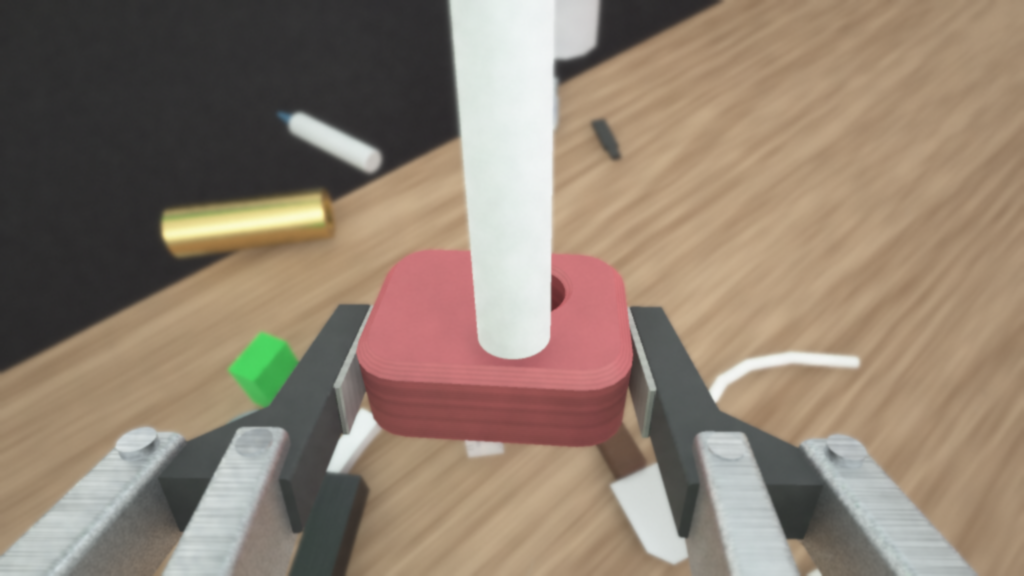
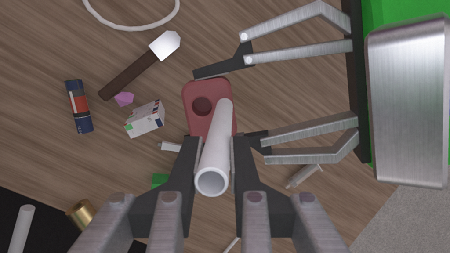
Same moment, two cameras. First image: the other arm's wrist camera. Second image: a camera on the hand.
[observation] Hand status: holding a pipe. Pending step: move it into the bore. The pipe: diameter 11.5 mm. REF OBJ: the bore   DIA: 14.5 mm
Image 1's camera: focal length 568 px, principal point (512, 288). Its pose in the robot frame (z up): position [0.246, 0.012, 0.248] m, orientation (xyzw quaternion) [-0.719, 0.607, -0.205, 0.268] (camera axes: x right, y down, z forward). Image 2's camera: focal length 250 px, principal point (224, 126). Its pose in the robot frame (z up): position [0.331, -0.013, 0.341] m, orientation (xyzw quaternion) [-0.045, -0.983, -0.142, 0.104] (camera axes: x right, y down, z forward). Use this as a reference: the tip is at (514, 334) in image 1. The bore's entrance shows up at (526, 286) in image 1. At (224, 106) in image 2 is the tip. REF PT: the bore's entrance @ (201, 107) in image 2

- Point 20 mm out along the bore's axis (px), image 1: (527, 189)
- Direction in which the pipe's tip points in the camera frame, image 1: [0.03, 0.82, 0.57]
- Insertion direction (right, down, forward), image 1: [0.01, 0.79, 0.62]
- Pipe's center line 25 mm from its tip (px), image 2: (222, 116)
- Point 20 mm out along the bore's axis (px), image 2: (199, 114)
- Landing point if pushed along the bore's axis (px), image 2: (224, 105)
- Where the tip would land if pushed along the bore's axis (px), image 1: (514, 347)

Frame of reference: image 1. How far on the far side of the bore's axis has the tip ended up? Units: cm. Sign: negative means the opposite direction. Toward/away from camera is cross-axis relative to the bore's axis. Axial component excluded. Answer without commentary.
-1.63

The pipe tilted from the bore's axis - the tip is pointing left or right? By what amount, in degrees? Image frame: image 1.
1.0 degrees right

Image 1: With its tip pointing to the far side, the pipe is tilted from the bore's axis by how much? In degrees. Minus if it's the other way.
-3.0

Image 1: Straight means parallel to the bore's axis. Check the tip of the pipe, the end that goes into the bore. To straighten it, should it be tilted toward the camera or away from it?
Away from it
